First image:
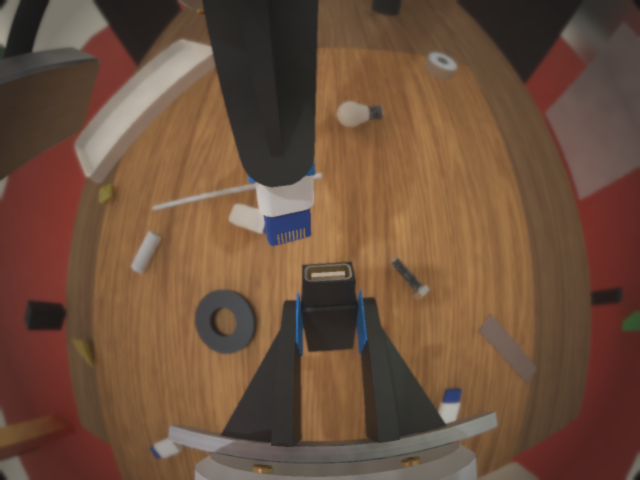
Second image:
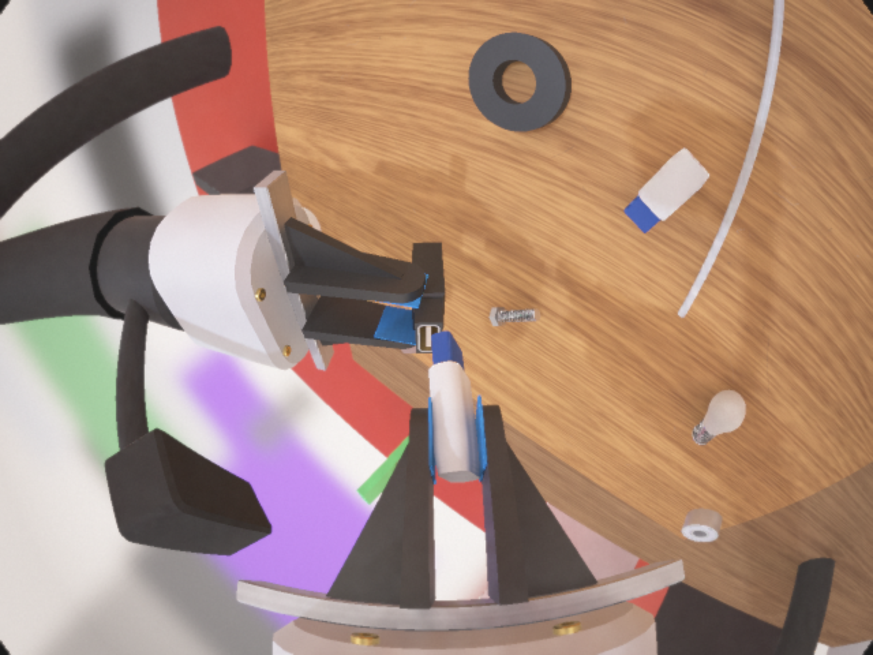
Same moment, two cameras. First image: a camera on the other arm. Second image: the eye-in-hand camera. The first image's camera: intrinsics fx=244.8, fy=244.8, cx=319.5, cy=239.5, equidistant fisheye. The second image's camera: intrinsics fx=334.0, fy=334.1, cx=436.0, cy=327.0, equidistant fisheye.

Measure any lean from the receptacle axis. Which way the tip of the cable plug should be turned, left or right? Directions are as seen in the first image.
It should be turned to the right.

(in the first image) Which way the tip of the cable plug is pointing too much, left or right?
It points too much to the left.

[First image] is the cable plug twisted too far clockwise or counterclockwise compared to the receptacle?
counterclockwise

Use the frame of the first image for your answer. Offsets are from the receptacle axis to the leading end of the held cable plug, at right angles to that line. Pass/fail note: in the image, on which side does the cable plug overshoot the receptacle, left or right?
Left

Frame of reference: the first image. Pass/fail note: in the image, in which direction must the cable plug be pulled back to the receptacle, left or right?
Right

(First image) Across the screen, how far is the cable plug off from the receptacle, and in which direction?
12 mm to the left

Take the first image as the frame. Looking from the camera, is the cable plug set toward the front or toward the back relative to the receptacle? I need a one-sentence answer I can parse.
It is set toward the back.

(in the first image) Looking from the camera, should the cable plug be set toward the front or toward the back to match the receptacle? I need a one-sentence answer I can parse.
It should be set toward the front.

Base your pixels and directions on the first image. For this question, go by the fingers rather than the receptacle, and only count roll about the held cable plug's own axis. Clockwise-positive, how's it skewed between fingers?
-18°
